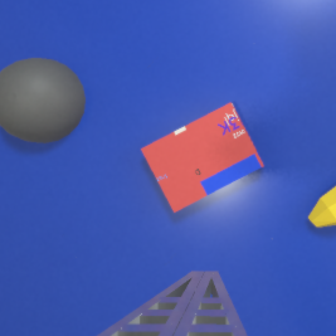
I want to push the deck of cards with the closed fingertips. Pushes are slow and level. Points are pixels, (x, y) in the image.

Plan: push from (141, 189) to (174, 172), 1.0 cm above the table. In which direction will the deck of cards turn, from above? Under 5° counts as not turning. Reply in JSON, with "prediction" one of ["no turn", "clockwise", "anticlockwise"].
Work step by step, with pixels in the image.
In the image, it goes mostly right.
The center of mass is at (204, 156).
The push's line passes through the center of mass.
Pushing right, through the center of mass, slides it with almost no turn.
Answer: {"prediction": "no turn"}
